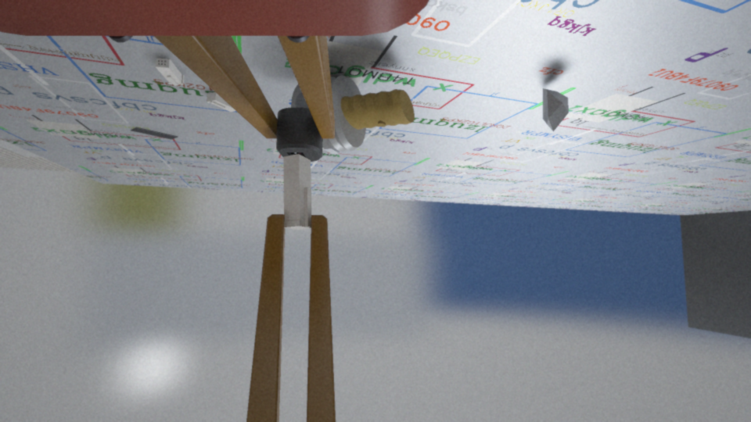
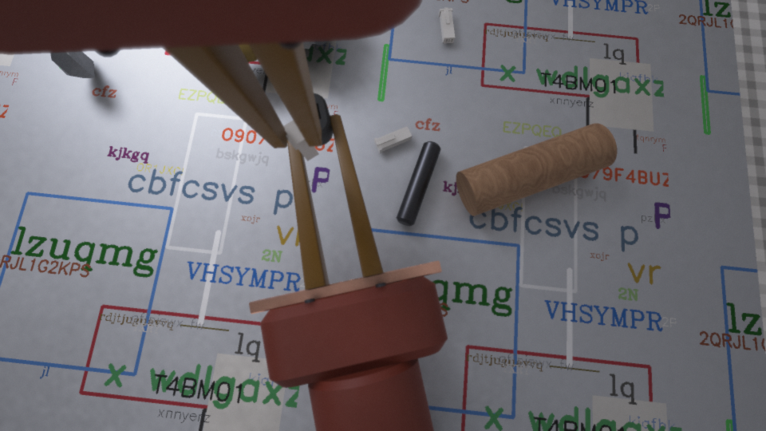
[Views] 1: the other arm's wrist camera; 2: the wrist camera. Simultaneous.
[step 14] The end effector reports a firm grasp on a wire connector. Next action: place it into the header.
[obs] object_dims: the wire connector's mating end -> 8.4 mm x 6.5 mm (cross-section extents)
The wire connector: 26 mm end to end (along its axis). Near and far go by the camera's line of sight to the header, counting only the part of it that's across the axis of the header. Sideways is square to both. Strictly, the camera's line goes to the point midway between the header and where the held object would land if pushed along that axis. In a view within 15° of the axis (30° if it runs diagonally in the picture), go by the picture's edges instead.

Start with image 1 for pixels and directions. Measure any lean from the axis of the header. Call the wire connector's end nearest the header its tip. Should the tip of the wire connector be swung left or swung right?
It should be swung right.
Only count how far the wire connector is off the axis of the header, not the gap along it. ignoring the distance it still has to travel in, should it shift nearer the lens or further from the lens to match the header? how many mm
further from the lens, 23.2 mm
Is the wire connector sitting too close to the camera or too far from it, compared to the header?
Too close
